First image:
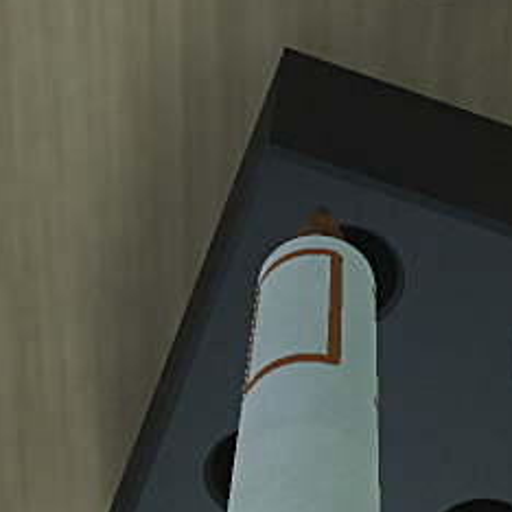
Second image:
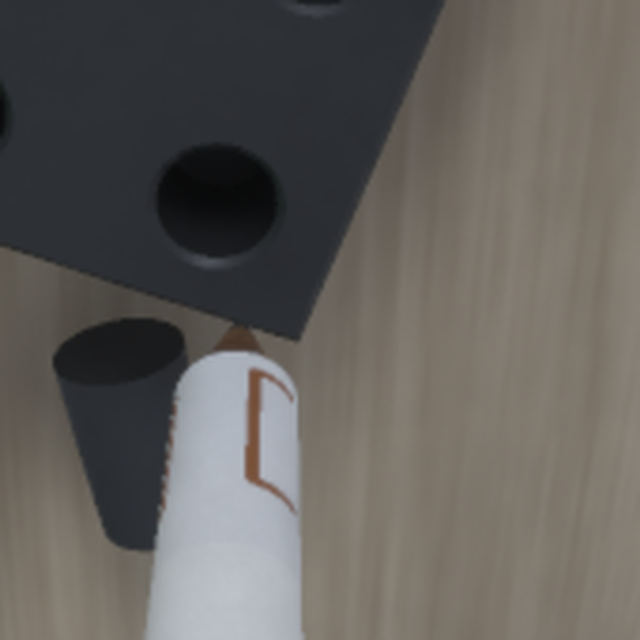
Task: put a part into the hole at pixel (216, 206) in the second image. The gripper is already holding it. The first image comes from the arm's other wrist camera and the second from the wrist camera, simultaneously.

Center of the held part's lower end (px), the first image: (321, 209)
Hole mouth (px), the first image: (343, 278)
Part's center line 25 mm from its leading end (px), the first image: (316, 286)
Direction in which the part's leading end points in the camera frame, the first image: [-0.01, -0.34, 0.94]
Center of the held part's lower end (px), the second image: (240, 323)
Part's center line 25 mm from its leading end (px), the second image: (235, 404)
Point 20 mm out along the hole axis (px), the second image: (212, 261)
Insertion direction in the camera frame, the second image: [-0.02, -0.35, 0.94]
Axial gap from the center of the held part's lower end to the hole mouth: 7 mm
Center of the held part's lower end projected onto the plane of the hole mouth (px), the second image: (240, 303)
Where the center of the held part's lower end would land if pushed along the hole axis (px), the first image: (322, 190)

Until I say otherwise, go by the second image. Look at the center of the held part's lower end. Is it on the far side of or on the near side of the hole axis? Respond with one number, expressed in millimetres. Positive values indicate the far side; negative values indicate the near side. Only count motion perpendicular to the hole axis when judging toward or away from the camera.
17

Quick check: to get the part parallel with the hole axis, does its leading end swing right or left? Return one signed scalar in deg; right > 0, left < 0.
-1
